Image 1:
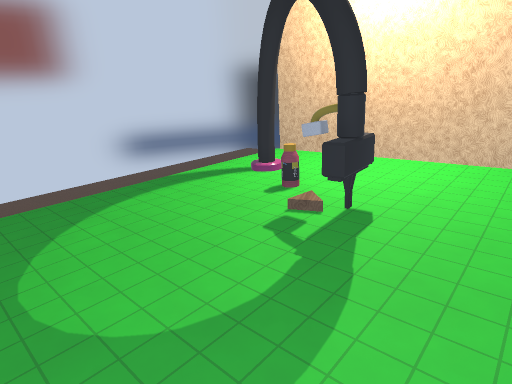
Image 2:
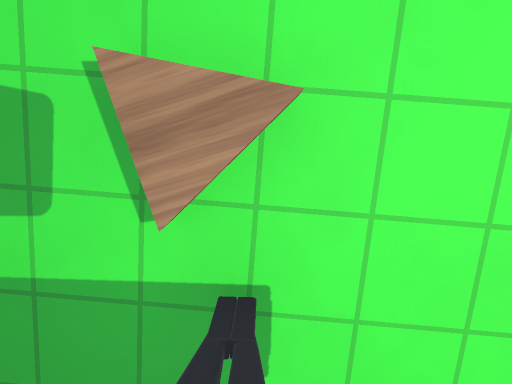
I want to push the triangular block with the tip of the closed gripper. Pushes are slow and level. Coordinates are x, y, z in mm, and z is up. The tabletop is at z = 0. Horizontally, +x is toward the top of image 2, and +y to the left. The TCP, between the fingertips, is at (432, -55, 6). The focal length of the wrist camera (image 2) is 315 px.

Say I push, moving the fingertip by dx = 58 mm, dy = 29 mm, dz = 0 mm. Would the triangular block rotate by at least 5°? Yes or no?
Yes

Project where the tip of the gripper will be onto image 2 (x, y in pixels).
(160, 164)

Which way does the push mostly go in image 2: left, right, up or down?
up
